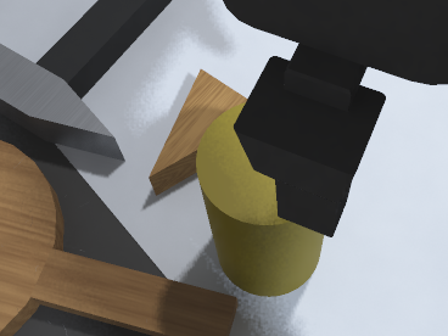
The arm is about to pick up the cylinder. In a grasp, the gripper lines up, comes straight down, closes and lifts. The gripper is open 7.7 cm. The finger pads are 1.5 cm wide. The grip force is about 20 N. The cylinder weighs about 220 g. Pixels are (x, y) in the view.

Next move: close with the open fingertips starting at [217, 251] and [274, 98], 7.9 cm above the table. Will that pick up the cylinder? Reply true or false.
true
